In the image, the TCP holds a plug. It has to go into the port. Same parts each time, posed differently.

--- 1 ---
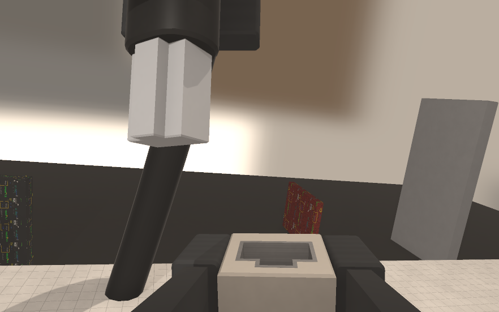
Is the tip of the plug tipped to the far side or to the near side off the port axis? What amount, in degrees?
near side, 15°
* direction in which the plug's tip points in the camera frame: [-0.02, 1.00, -0.10]
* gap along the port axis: 19.0 mm

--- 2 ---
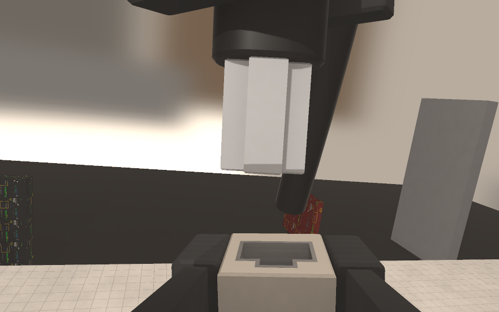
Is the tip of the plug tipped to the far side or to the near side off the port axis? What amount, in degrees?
near side, 4°
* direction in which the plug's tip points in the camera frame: [-0.05, 0.99, 0.11]
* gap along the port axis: 15.3 mm

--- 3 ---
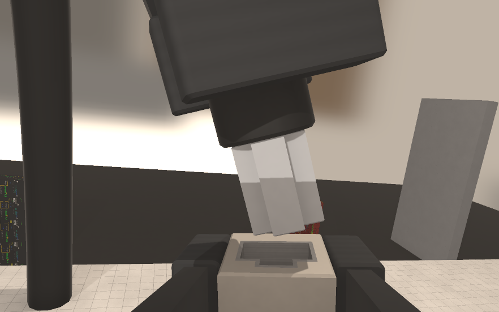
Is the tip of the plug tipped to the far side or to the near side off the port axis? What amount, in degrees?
0°
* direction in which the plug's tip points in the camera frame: [0.24, 0.96, 0.15]
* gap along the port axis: 5.1 mm

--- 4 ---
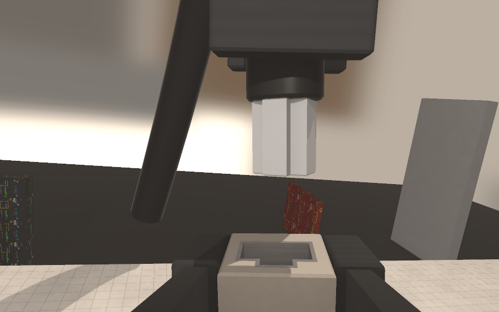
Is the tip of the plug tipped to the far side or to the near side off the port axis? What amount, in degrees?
near side, 4°
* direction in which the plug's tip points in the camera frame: [0.01, 0.99, 0.10]
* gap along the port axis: 10.8 mm

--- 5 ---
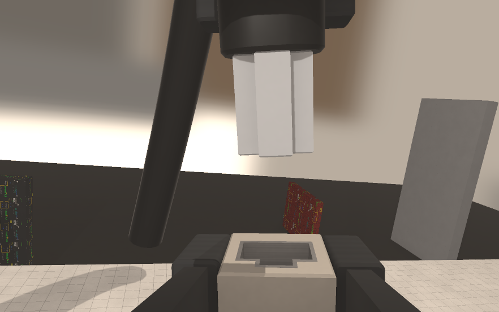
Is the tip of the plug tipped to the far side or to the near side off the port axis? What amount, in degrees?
far side, 3°
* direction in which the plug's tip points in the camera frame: [0.05, 0.97, 0.22]
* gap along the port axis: 17.4 mm

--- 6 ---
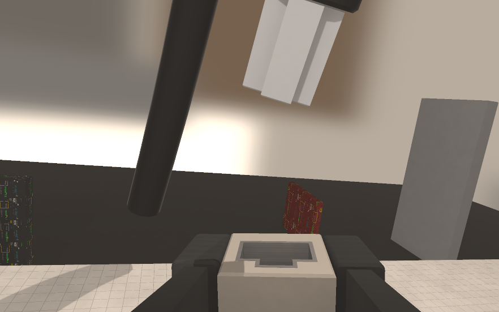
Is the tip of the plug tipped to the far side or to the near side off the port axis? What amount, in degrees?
far side, 18°
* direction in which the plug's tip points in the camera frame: [-0.27, 0.84, 0.48]
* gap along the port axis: 27.0 mm
